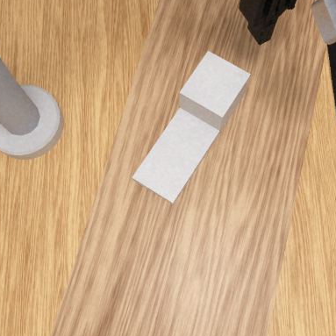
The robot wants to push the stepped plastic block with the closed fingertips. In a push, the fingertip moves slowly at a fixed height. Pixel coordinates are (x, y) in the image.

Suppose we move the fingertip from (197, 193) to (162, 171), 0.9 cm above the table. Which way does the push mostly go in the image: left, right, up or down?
left

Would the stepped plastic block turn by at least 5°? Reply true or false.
true
